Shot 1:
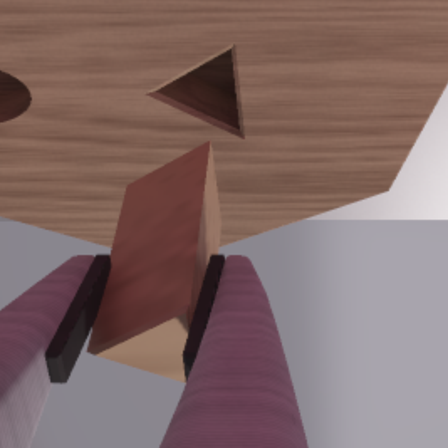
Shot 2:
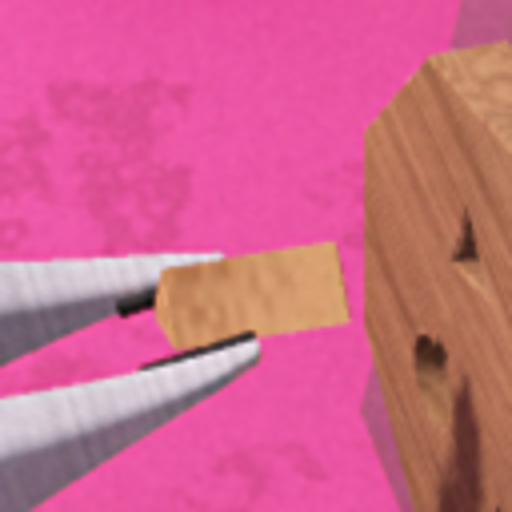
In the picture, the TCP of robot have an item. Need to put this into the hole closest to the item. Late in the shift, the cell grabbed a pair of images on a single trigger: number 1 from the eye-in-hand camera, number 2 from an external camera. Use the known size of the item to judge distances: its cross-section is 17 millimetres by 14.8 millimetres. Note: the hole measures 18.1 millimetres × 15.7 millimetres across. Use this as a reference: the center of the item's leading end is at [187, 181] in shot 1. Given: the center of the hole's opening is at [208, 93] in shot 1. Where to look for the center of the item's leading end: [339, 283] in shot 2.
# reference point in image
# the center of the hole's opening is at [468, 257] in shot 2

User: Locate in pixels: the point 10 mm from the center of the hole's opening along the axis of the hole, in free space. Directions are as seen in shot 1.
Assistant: [201, 121]
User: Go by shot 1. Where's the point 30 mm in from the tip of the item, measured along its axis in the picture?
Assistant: [167, 309]
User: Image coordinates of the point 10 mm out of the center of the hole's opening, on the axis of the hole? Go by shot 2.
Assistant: [423, 266]
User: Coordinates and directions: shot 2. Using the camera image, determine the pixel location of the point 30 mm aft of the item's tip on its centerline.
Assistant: [199, 305]
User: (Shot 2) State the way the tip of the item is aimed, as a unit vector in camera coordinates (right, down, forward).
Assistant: [0.98, -0.15, 0.09]
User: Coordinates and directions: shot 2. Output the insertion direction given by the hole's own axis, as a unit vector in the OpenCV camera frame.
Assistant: [0.97, -0.19, 0.12]
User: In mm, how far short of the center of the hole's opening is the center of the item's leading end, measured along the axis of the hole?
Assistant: 29 mm
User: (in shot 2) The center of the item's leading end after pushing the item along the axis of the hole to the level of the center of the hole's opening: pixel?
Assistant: [468, 257]
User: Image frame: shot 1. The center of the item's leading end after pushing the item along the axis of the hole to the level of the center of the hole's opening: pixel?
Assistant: [208, 92]
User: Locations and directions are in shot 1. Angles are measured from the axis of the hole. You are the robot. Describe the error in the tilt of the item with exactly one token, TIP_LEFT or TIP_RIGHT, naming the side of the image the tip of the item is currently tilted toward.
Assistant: TIP_LEFT
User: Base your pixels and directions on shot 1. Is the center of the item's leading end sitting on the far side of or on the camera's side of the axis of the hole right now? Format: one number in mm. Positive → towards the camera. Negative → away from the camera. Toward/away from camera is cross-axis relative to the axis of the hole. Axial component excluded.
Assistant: 0
